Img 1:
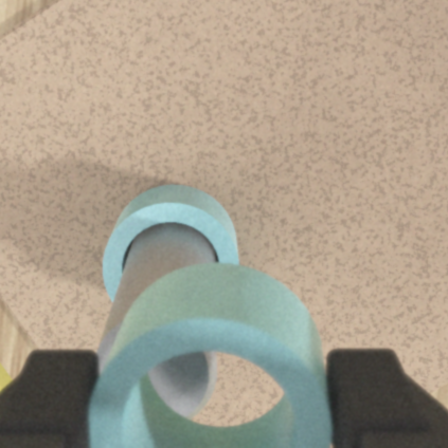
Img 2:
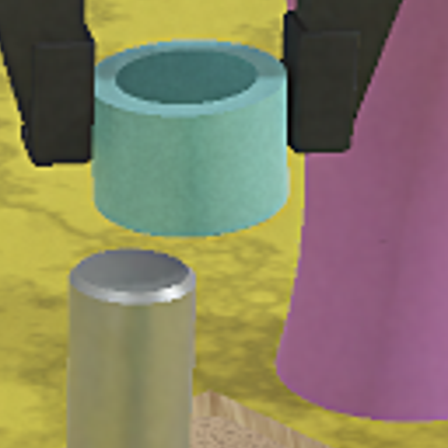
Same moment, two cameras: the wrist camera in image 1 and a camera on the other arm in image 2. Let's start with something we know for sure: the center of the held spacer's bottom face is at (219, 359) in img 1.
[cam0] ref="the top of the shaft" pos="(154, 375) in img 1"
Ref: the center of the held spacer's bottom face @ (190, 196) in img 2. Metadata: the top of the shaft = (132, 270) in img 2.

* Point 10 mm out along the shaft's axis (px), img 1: (149, 409)
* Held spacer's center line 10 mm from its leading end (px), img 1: (213, 399)
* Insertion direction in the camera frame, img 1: [-0.01, -0.18, 0.98]
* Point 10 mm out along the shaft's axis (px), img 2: (134, 198)
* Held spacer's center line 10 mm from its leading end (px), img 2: (187, 126)
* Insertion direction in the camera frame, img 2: [0.00, 0.93, 0.38]
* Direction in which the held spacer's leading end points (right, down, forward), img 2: [0.07, 0.90, 0.43]
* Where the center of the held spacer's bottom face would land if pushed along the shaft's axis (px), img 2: (188, 250)
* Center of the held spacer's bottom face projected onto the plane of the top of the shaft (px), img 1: (218, 335)
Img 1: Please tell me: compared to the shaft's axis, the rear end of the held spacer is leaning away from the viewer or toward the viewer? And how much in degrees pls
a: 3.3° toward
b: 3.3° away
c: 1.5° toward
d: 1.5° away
b
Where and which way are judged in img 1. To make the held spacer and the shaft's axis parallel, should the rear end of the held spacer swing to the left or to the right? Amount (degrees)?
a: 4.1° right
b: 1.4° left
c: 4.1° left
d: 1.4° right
a
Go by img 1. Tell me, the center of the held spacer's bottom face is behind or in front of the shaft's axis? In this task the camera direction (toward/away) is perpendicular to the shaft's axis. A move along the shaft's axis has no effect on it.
In front
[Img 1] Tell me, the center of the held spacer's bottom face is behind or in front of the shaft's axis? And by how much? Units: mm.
In front, 6.0 mm
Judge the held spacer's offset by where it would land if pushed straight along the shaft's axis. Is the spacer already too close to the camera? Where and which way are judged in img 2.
No
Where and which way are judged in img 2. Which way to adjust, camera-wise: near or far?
Near.
